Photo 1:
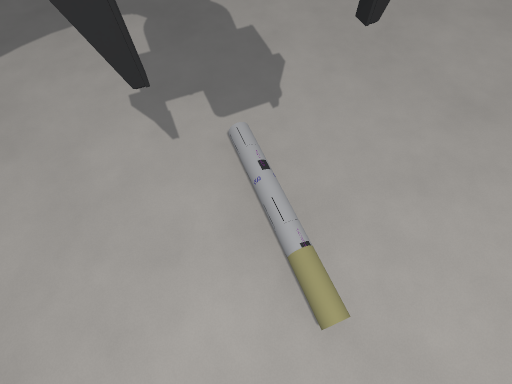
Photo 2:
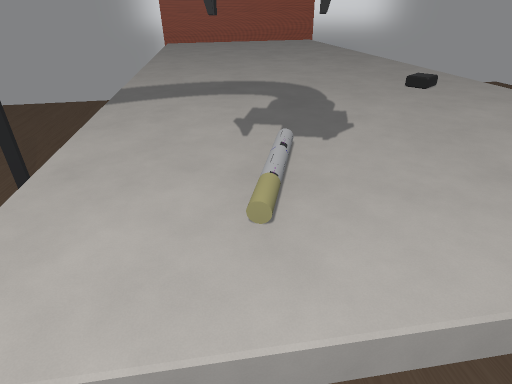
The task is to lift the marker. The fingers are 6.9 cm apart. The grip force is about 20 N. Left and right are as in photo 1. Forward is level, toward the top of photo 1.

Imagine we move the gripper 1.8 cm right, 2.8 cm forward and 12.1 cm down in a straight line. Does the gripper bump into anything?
Yes
